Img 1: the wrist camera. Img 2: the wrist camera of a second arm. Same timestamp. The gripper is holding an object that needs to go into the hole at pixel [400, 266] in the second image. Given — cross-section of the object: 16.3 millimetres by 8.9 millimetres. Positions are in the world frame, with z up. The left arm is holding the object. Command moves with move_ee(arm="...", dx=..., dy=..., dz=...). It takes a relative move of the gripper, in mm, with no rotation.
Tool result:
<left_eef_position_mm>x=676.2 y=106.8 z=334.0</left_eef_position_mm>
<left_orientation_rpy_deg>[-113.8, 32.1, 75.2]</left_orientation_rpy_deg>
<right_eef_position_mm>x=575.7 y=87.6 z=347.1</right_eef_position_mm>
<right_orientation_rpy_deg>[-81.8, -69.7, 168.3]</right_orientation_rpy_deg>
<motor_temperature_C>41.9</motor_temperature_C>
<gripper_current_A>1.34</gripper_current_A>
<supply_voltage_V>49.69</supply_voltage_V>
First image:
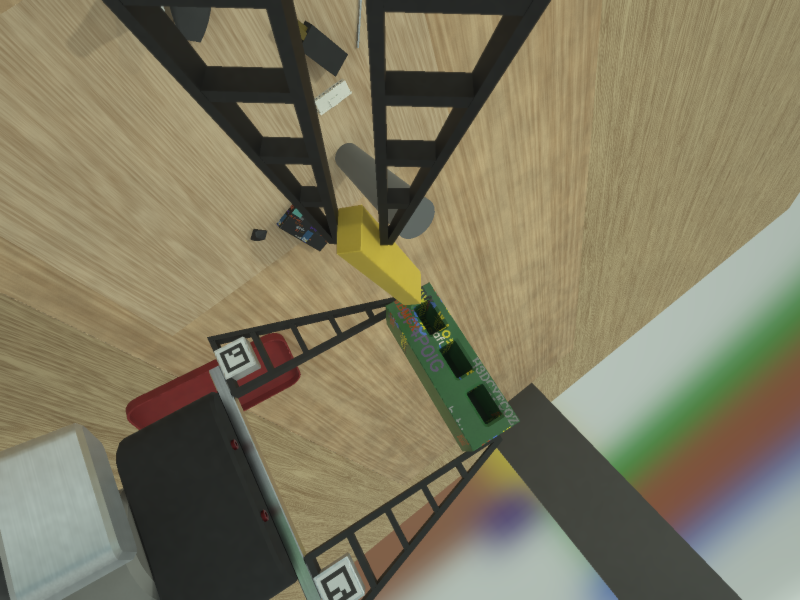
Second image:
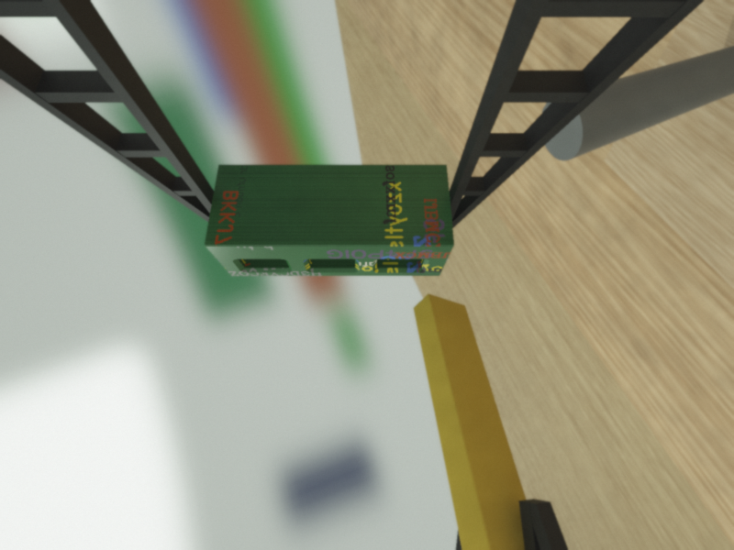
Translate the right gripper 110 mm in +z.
move_ee(arm="right", dx=0.0, dy=0.0, dz=110.0)
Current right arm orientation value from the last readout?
[-81.8, -69.7, 168.3]
